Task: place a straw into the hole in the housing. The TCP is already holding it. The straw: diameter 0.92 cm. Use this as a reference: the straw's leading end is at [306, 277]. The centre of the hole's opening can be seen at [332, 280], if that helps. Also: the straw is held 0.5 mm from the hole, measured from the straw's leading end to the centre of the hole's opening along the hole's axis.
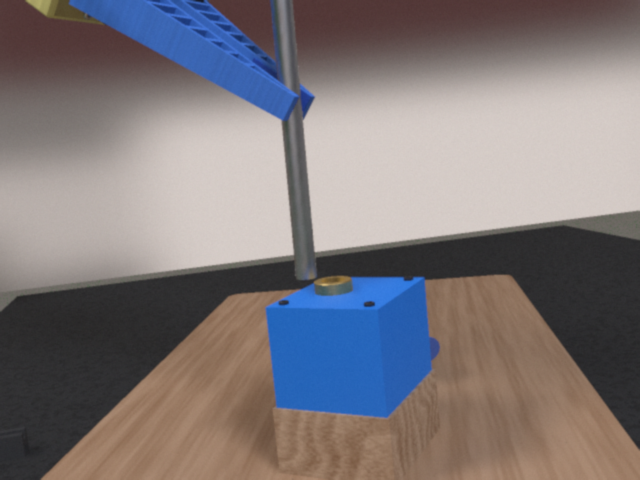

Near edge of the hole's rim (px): [333, 282]
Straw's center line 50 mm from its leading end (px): [296, 163]
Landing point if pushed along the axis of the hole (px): [306, 278]
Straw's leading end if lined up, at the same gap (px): [332, 279]
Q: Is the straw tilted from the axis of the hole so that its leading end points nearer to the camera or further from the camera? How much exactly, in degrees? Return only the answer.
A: 0 degrees
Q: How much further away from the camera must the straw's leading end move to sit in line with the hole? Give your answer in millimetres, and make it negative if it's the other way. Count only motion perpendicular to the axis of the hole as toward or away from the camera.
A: -9.0
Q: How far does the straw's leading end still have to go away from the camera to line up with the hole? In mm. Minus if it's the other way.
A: -9.0
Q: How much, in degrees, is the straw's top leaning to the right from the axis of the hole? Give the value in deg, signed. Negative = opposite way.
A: +1
